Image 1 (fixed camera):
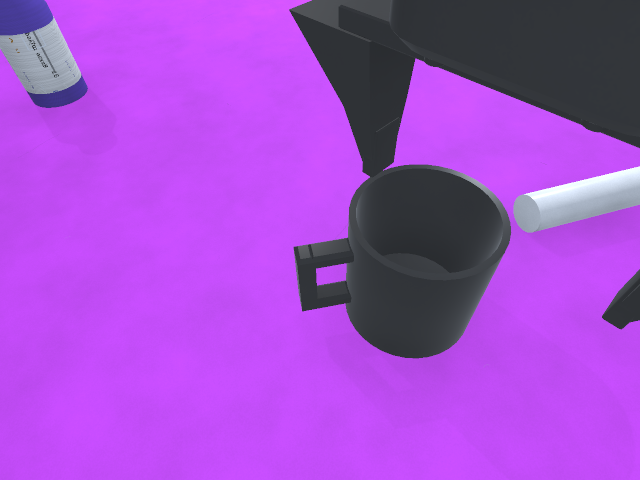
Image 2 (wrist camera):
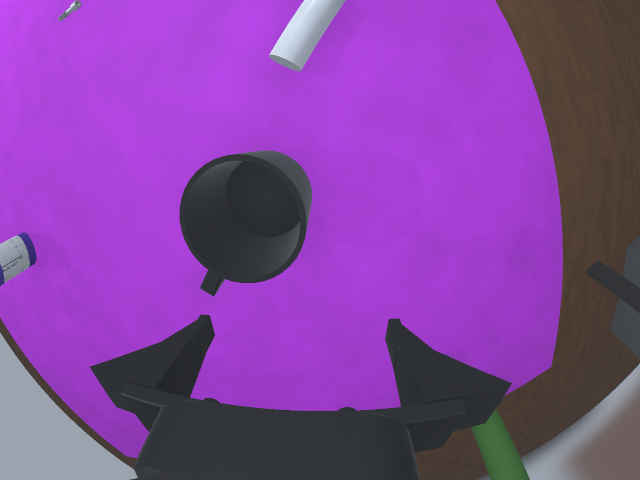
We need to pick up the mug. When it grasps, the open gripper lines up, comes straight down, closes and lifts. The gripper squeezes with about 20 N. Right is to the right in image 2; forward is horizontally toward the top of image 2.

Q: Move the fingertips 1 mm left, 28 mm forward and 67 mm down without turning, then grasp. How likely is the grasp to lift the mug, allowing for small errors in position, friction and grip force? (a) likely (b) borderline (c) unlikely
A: a

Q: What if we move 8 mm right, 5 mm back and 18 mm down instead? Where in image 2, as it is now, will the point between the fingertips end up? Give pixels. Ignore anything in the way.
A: [316, 315]

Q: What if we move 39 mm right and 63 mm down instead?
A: [365, 267]
